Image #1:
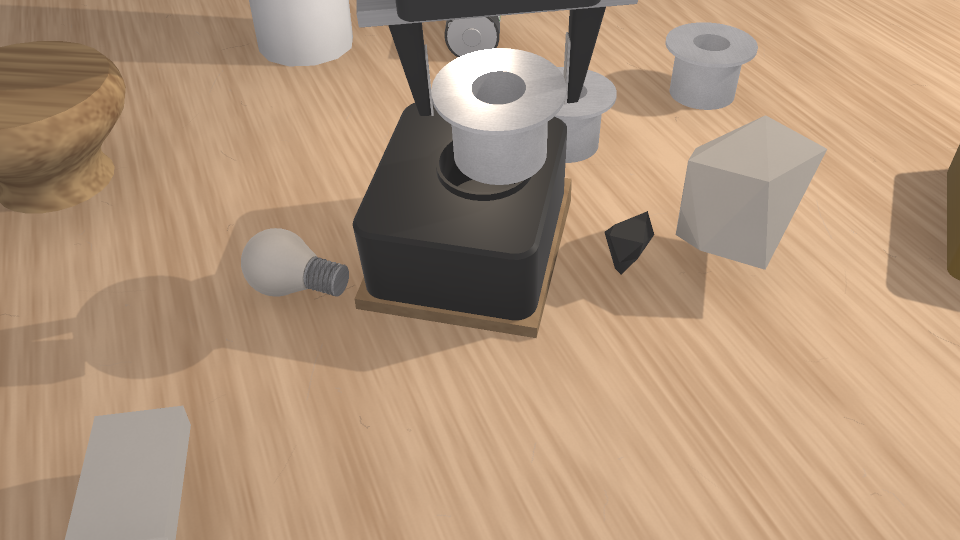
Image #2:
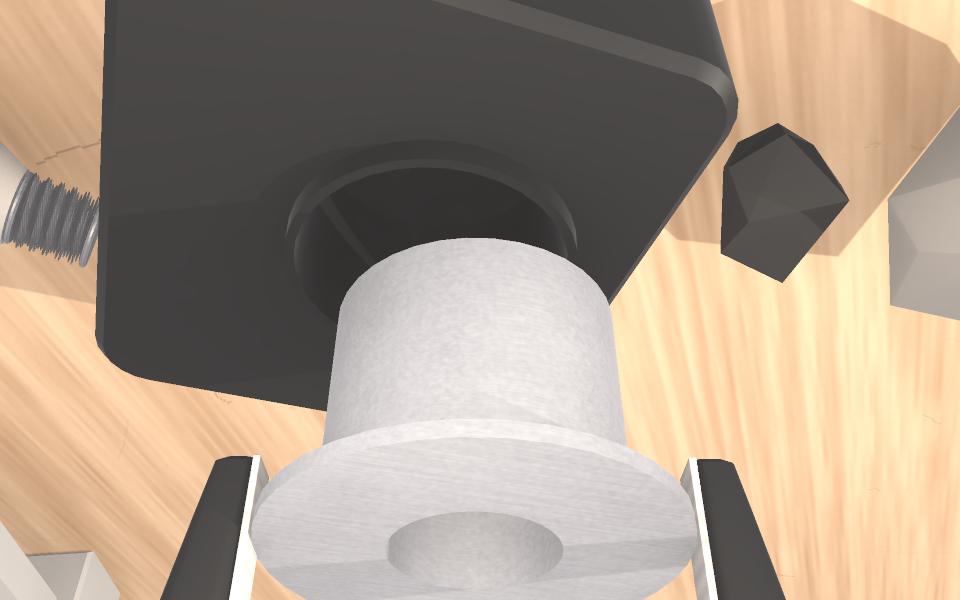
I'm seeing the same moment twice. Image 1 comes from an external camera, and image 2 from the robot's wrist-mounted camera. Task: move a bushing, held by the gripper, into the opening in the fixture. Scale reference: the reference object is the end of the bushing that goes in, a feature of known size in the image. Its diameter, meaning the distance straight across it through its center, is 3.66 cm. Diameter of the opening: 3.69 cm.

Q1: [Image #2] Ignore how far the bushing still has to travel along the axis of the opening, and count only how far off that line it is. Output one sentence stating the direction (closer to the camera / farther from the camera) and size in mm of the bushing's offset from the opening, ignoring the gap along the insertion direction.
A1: The bushing is 4.3 mm farther from the camera.
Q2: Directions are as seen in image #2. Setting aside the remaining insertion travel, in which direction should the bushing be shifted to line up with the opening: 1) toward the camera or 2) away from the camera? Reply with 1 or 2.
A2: 1
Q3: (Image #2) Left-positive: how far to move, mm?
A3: 6.1 mm
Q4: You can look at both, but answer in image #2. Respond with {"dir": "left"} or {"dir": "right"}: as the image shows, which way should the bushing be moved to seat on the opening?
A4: {"dir": "left"}
